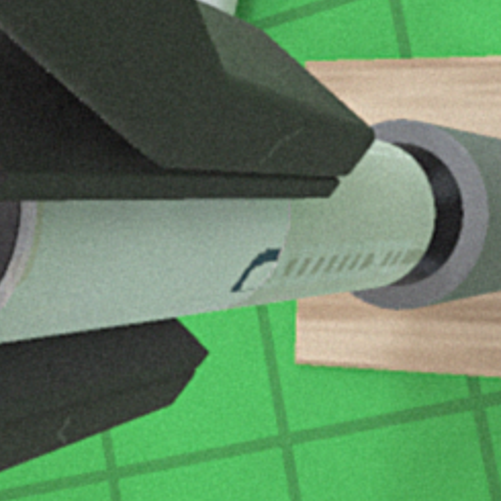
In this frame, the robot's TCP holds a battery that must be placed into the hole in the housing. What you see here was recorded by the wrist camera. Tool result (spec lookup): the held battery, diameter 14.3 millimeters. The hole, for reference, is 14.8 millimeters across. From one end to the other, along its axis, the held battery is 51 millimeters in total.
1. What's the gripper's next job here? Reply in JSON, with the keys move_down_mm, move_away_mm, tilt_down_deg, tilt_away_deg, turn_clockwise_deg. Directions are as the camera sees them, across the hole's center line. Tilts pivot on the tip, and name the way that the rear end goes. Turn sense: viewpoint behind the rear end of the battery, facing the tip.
{"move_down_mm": 0.0, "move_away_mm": 0.0, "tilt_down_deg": 0, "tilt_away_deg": 0, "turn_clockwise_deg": 0}
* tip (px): (367, 213)
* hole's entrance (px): (396, 213)
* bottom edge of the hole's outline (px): (395, 286)
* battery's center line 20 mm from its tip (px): (250, 212)
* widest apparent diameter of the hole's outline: 144 px
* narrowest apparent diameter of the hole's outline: 130 px
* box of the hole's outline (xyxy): [332, 143, 463, 285]
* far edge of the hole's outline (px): (332, 213)
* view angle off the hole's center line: 25°
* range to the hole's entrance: 10.8 cm
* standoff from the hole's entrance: 7 mm
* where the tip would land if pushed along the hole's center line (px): (396, 213)
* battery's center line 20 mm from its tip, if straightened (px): (250, 212)
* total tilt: 0°
